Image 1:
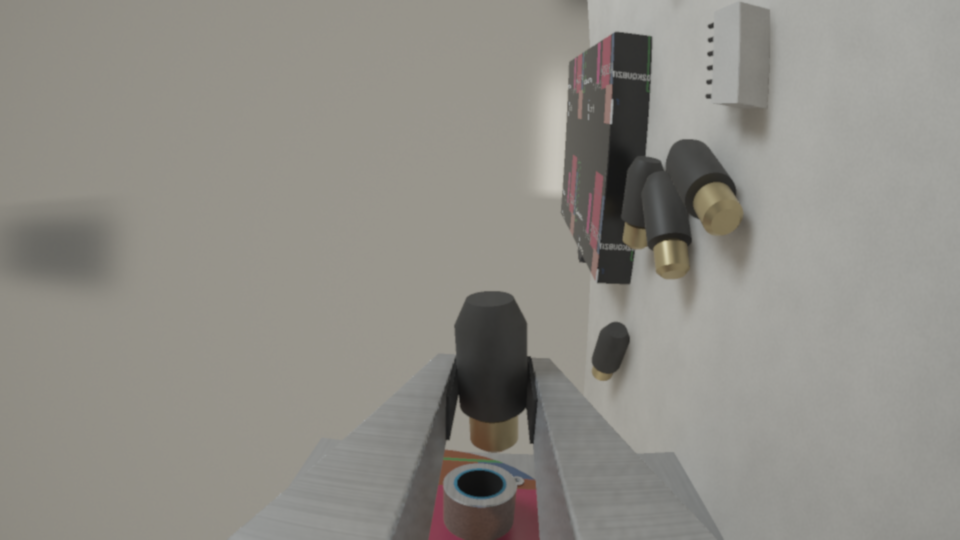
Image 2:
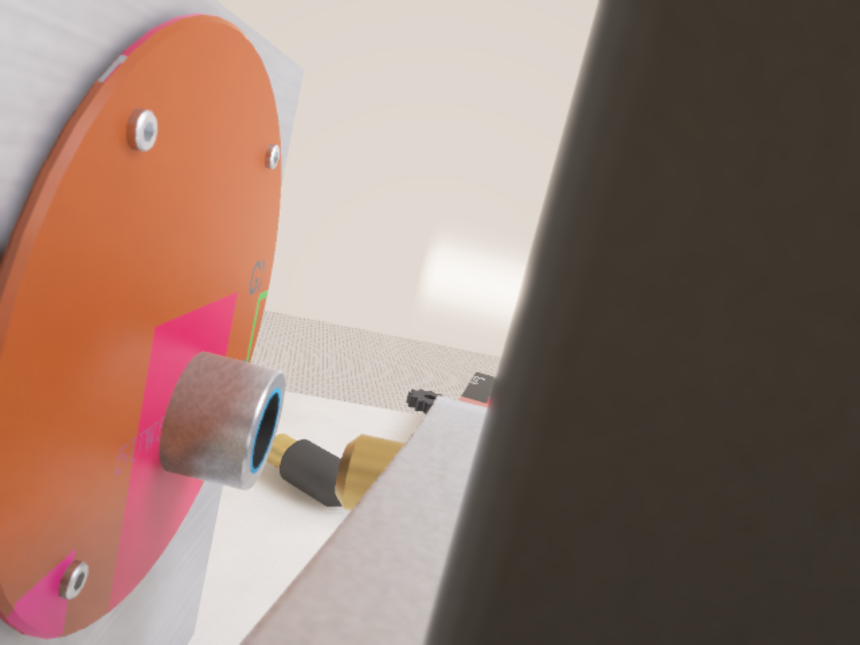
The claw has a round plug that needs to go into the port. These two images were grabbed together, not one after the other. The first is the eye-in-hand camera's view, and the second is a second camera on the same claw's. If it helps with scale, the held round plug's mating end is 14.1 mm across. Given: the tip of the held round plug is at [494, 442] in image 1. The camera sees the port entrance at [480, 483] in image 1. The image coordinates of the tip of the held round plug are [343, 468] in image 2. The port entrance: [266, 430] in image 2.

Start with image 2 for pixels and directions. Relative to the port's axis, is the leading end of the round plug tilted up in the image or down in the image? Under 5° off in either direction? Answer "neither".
neither
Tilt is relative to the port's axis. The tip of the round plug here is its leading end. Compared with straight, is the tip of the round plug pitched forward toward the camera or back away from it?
The tip is pitched back away from the camera.
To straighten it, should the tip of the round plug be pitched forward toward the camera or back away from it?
The tip should be pitched forward toward the camera.
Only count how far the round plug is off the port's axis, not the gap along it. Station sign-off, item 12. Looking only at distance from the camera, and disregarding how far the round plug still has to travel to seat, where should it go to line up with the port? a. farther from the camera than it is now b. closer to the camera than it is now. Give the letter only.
b
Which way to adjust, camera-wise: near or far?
Near.
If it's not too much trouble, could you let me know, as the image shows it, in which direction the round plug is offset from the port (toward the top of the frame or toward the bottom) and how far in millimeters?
Toward the bottom of the frame, 3.4 mm
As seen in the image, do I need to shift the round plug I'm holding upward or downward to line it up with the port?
upward
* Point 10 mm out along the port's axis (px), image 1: [481, 457]
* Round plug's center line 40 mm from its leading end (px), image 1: [490, 316]
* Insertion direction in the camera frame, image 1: [-0.03, 0.98, 0.19]
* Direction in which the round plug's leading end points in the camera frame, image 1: [0.04, 0.96, 0.26]
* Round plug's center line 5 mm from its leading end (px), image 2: [369, 474]
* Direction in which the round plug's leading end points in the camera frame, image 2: [-0.98, -0.19, 0.09]
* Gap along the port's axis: 15.6 mm
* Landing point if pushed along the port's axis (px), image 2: [262, 448]
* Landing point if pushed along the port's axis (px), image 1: [492, 484]
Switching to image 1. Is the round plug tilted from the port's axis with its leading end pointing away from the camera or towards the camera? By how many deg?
Away, 4°
